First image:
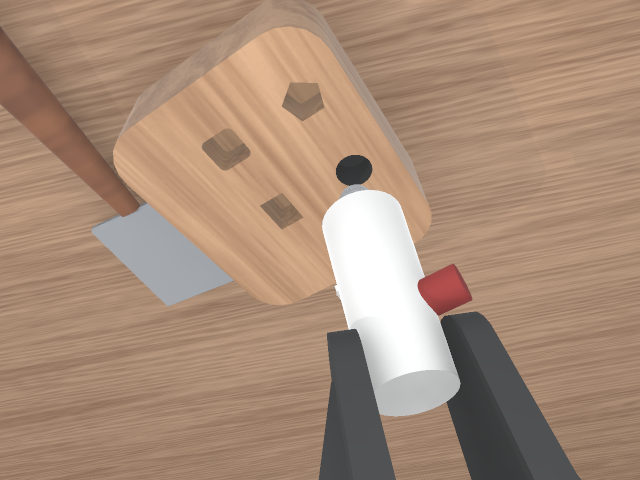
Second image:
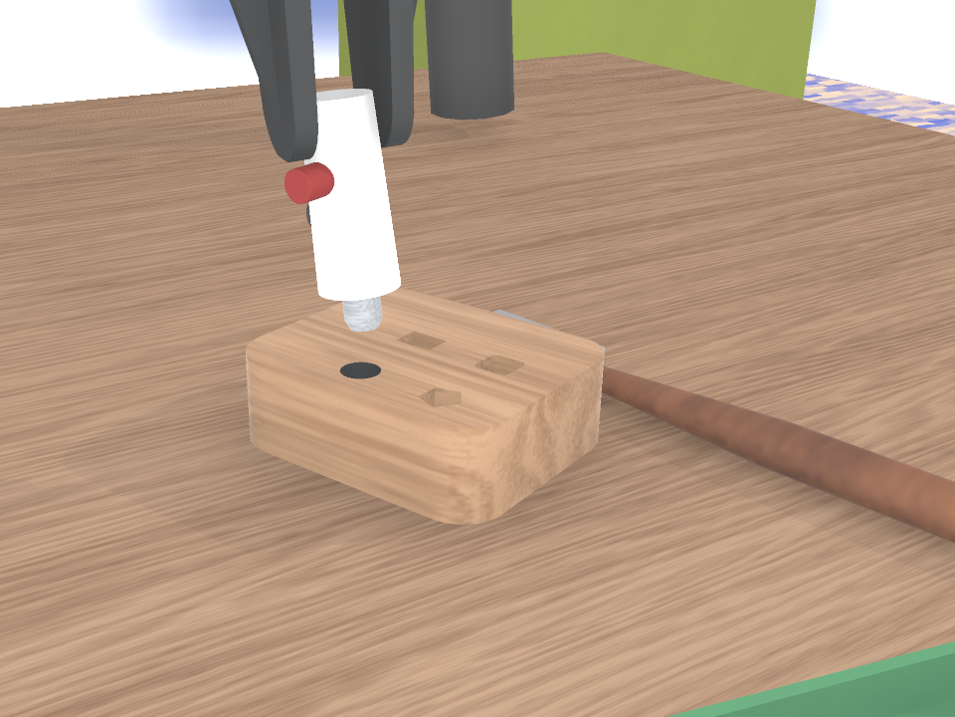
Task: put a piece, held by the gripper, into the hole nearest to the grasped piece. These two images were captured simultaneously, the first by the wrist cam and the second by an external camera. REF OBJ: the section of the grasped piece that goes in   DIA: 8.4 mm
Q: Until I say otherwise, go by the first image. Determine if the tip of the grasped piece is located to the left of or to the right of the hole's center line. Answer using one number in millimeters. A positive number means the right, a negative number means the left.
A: -1

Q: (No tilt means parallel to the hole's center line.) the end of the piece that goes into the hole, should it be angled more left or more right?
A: right

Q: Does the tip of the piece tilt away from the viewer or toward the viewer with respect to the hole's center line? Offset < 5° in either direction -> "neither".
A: toward

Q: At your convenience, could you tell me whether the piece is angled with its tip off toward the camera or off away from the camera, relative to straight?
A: Toward
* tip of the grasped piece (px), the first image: (354, 194)
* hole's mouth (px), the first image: (354, 170)
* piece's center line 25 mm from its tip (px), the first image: (378, 275)
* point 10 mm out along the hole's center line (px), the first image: (358, 193)
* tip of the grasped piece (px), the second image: (364, 327)
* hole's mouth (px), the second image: (360, 370)
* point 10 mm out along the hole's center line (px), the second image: (360, 329)
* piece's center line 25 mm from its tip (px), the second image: (350, 217)
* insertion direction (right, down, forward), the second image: [-0.03, 0.92, 0.40]
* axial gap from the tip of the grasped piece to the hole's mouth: 10 mm
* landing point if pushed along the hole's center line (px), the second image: (365, 369)
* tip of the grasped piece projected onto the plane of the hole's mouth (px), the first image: (349, 171)

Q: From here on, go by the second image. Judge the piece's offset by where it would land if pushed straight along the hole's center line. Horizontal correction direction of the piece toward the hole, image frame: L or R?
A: L

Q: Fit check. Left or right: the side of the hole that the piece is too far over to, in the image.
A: Right
